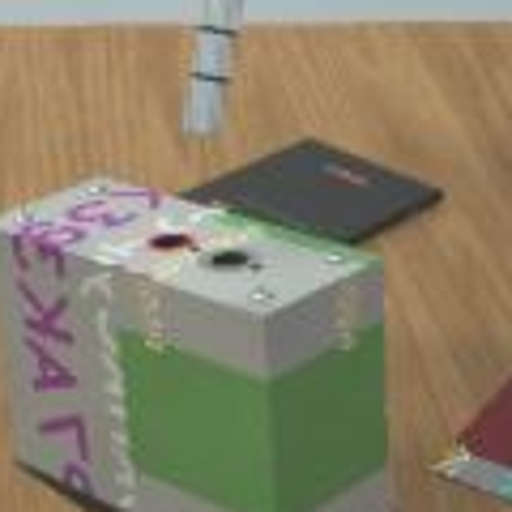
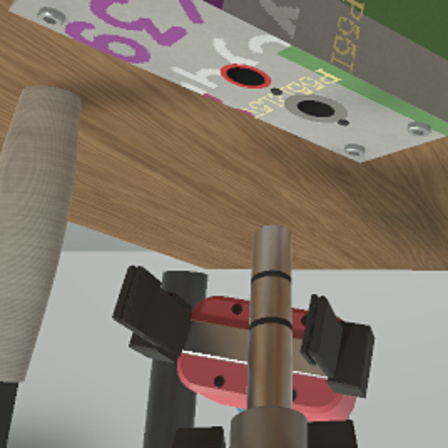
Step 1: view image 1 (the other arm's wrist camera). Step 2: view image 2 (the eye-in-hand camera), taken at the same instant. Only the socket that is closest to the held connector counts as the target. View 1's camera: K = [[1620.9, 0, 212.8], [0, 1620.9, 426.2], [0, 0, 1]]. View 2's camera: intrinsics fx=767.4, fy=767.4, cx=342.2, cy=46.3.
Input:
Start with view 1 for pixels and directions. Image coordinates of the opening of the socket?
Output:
(229, 259)
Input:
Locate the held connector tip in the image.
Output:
(200, 136)
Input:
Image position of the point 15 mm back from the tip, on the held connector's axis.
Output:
(216, 43)
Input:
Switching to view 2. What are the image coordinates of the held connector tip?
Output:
(272, 231)
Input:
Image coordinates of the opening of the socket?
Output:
(315, 108)
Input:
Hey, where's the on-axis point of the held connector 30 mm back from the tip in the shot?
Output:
(269, 422)
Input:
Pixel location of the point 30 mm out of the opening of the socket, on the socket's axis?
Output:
(281, 280)
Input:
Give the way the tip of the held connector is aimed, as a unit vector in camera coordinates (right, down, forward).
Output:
[-0.05, -0.69, 0.72]
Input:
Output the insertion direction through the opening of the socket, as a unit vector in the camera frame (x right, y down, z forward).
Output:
[0.16, -0.86, 0.48]
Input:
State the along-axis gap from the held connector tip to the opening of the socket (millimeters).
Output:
22.2 mm
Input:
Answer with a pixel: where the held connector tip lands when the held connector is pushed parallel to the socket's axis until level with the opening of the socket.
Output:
(298, 108)
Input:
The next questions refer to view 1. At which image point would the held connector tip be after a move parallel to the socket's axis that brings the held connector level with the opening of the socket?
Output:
(210, 262)
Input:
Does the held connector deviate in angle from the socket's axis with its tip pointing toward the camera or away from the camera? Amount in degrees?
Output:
toward, 16 degrees
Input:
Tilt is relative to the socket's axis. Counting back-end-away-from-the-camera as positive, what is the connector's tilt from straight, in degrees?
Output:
16 degrees
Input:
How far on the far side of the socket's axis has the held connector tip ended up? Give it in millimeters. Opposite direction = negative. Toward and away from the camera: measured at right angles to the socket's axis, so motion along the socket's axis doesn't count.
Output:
-0.5
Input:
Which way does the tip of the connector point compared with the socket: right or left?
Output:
Left
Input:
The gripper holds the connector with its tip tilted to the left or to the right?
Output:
The tip is tilted to the left.
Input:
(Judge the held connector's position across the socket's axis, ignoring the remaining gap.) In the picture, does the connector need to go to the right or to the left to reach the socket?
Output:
It needs to go to the right.
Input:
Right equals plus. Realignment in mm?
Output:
3.4 mm
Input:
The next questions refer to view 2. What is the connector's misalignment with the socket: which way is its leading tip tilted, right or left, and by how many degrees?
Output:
Left, 10 degrees
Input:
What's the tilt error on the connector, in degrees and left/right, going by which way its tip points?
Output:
10° left
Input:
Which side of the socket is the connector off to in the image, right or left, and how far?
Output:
Left, 3.1 mm
